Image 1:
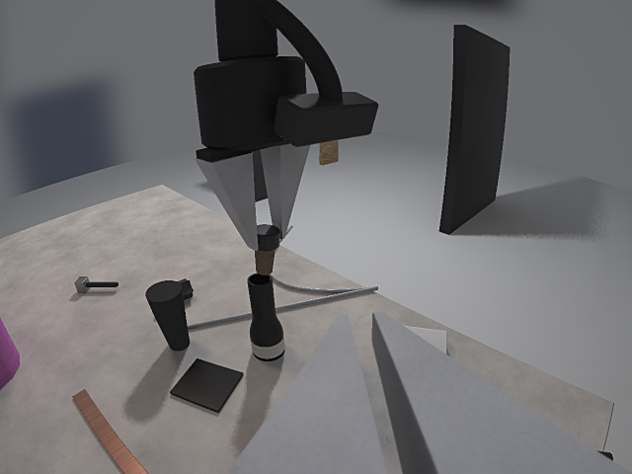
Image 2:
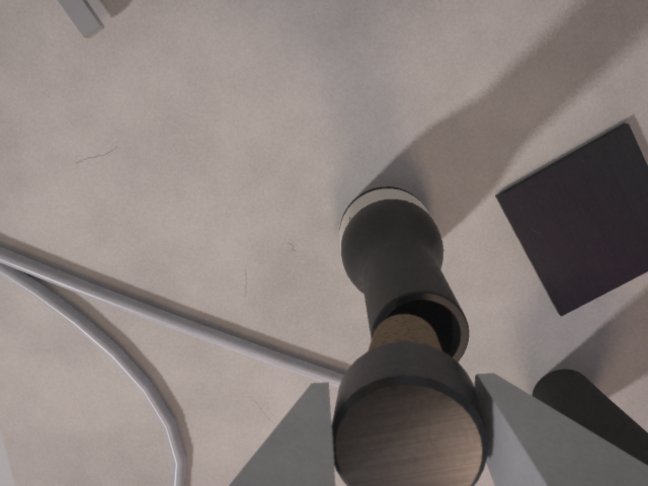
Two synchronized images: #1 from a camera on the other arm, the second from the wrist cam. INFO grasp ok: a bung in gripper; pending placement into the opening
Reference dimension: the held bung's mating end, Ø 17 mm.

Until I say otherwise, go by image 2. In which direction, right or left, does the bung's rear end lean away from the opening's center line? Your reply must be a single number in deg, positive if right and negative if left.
-5
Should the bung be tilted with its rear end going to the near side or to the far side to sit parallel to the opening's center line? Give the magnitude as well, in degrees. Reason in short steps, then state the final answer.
Leading end at (404, 345)
30 mm back along its center line: (406, 422)
If it were straight, that would be at (427, 429)
The difference has a component of 11.7 px to the near side
At about 5.35 px/mm, that's 11.7 / 5.35 = 2.2 mm
Its rear end leans asin(2.2 / 30) = 4° that way, so its leading end points to the far side
Answer: far side, 4 deg
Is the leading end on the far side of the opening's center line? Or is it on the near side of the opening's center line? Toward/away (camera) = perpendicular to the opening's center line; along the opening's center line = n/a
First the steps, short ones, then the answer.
Image 2: leading end at (404, 345), opening at (420, 337)
Image 1: leading end at (264, 270), opening at (259, 278)
Let g be the gap along the axis, d the offset away from image 2's camera, and s the offset to the right in image 2
s ≈ -3.7 mm
In image 2 it looks 0.6 mm out along the axis: 0.46 g + 0.89 d + 0.03 s = 0.6
In image 1 it looks 6.3 mm out along the axis: 0.85 g + 0.36 d - 0.39 s = 6.3
Solving: g = 6.9 mm, d = -2.8 mm
Answer: near side
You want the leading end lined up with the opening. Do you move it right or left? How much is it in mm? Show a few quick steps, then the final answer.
Leading end at (404, 345), opening at (420, 337)
Gap along the axis ≈ 6.9 mm
Pushed straight in, it lands at (400, 330)
Its miss has a component of 17.1 px left
Scale that way ≈ 4.57 px/mm
Offset = 17.1 / 4.57 = 3.7 mm
Answer: right, 3.7 mm
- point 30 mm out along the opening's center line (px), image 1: (256, 247)
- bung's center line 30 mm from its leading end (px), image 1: (265, 238)
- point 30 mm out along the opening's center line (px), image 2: (445, 414)
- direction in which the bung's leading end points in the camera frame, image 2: [0.11, -0.26, 0.96]
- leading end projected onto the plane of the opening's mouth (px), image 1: (264, 277)
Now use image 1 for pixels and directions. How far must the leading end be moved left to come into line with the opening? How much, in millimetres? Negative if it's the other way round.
4.6
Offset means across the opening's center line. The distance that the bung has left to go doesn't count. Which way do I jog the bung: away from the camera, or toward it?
toward
